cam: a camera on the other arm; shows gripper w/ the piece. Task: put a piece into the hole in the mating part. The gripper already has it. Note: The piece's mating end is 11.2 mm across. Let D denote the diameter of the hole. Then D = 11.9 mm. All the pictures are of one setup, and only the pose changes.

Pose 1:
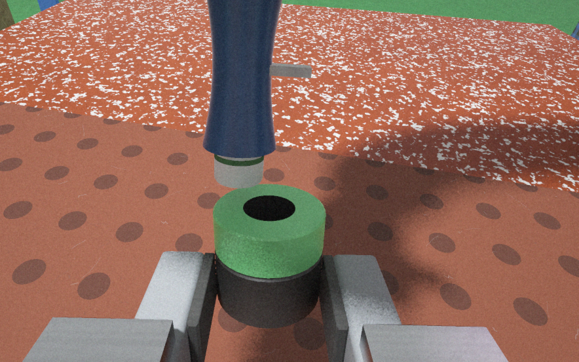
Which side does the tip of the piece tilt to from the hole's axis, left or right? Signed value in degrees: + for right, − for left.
-3
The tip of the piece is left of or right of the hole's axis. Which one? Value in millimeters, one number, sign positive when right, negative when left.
-7.0

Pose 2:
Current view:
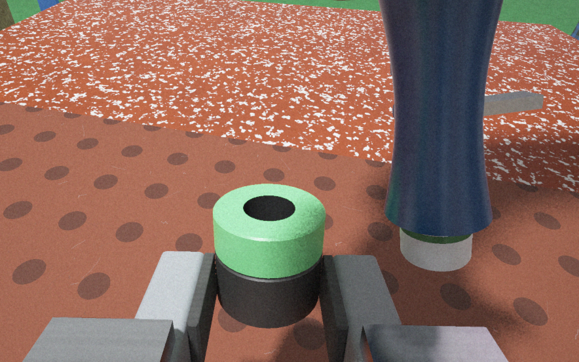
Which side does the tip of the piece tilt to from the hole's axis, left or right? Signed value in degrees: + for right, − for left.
9
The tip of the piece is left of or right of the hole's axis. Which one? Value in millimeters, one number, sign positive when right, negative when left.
32.6

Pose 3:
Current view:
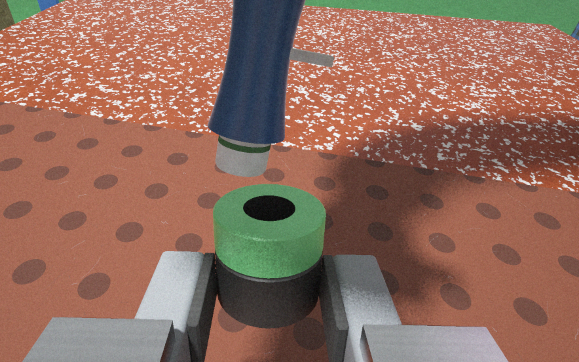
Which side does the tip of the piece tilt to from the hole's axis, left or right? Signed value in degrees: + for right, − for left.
-10
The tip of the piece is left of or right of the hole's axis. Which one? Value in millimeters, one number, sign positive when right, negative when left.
-6.4

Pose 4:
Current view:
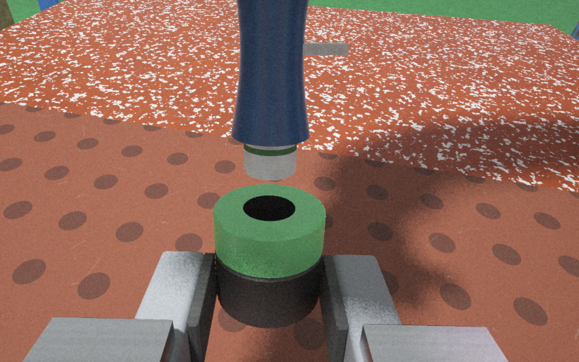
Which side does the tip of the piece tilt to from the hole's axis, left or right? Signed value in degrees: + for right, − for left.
0
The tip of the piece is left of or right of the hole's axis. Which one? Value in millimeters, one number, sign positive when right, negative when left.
0.0

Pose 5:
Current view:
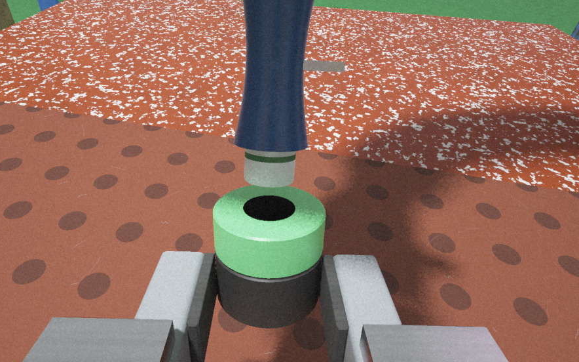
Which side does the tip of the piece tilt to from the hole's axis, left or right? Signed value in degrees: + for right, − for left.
-2
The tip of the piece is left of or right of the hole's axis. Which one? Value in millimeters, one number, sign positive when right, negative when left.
-0.2

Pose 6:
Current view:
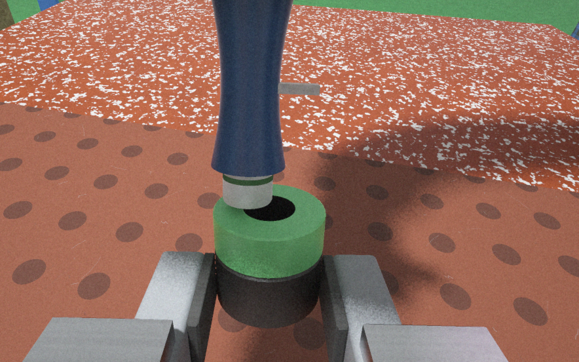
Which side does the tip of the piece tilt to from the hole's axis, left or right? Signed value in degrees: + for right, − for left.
-2
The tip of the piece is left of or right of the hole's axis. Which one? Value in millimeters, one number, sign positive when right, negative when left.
-5.0

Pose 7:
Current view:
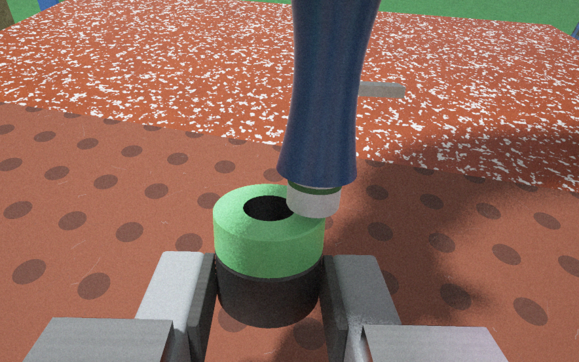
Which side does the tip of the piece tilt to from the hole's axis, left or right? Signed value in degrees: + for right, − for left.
-2
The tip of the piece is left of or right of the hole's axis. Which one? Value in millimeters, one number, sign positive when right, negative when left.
9.4

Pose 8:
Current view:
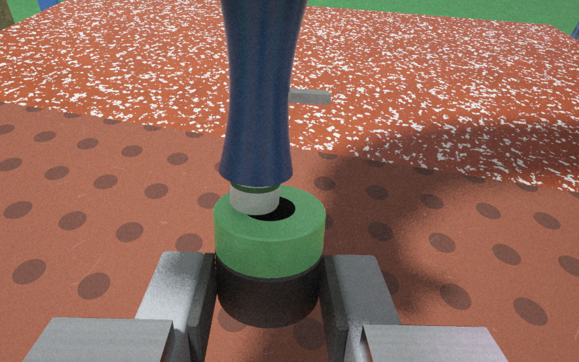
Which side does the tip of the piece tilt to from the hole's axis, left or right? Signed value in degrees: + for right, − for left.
-2
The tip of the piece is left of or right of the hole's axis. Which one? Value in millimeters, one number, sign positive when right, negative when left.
-3.4
